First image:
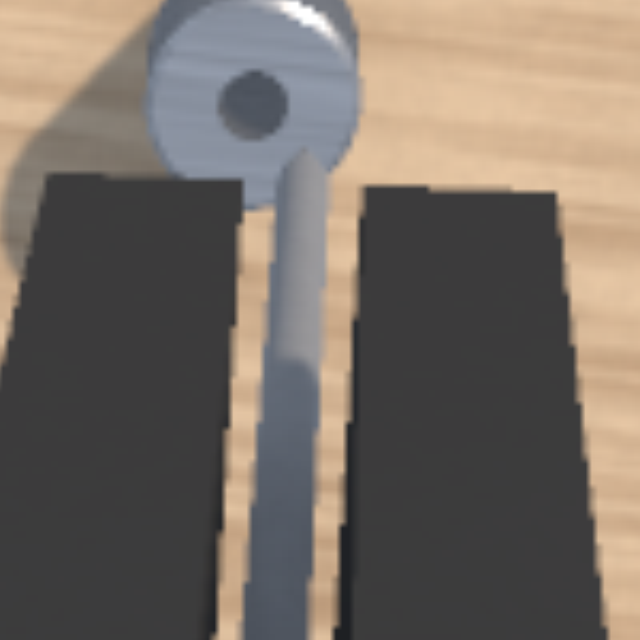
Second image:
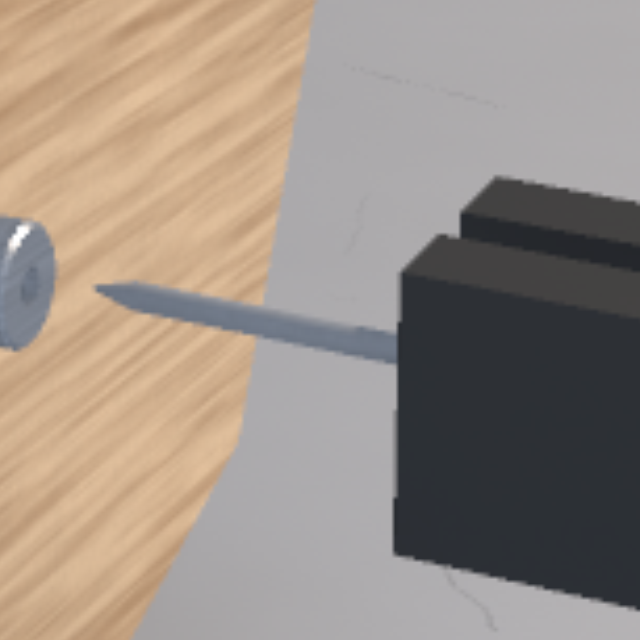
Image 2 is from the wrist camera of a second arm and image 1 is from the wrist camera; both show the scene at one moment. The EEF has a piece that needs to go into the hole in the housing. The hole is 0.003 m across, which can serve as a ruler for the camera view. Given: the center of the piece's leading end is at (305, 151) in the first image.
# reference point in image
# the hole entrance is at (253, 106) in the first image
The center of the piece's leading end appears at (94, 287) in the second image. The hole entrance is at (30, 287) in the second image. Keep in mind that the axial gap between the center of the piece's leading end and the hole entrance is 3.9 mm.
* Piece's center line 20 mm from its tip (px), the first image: (290, 383)
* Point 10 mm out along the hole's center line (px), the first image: (253, 206)
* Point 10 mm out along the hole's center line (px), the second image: (160, 310)
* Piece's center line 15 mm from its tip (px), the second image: (287, 327)
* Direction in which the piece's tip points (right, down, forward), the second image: [-0.92, -0.23, 0.32]
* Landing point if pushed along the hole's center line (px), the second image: (43, 278)
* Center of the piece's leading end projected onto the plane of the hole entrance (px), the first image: (303, 113)
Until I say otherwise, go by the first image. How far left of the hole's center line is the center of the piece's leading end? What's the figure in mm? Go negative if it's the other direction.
-2.1
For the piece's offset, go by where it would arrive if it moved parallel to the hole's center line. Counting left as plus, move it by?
2.1 mm
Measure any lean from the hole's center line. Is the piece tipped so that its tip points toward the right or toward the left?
Its tip points toward the right.
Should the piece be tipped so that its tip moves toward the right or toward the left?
Its tip should move toward the left.
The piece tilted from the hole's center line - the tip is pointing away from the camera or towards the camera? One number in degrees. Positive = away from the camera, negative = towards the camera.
0
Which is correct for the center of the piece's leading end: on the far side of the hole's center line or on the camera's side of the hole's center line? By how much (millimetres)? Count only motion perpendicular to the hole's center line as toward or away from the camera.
0.4 mm to the far side
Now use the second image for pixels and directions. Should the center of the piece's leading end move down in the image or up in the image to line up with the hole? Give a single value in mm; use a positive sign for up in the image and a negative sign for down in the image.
-0.7
